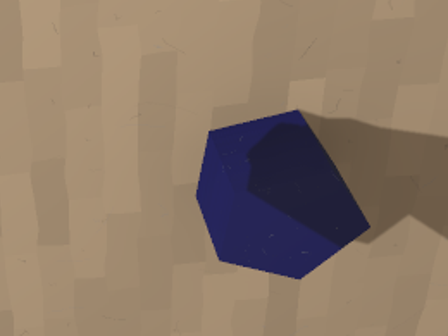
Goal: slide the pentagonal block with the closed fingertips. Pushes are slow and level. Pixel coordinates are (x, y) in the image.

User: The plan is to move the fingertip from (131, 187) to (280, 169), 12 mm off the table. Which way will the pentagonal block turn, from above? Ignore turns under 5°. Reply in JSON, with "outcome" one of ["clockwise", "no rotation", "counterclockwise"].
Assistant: {"outcome": "clockwise"}

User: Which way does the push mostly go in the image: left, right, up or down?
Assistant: right
